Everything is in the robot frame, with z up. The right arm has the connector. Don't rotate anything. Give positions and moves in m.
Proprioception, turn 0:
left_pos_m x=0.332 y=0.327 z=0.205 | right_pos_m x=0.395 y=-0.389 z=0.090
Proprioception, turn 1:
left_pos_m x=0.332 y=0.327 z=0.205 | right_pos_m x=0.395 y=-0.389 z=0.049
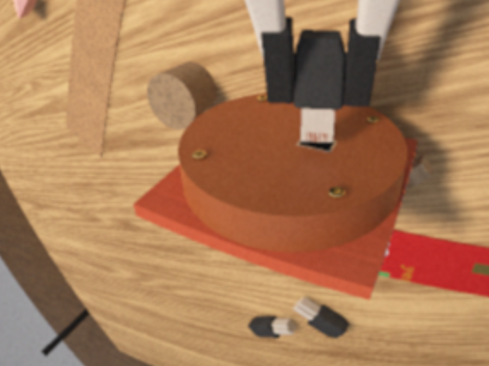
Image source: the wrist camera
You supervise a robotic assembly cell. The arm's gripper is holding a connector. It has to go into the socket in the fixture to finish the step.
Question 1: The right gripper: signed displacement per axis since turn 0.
x=0.000 y=0.000 z=-0.041
